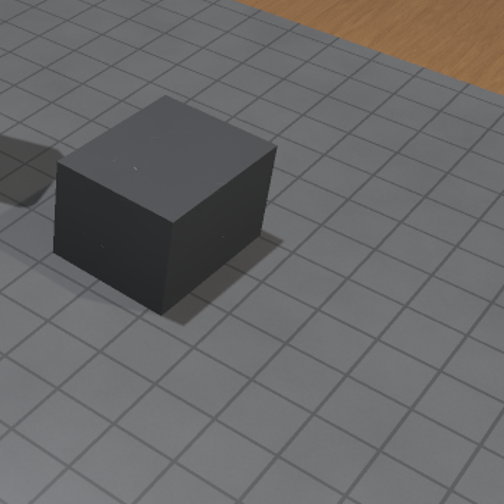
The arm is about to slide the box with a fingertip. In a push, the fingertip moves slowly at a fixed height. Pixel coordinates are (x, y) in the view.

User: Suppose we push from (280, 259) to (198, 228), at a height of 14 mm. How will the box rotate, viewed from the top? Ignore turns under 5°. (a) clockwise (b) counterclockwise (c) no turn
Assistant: c

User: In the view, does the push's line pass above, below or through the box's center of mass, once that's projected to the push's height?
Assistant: Through it

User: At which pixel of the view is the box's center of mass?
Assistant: (163, 200)

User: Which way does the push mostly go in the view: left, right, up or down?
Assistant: left
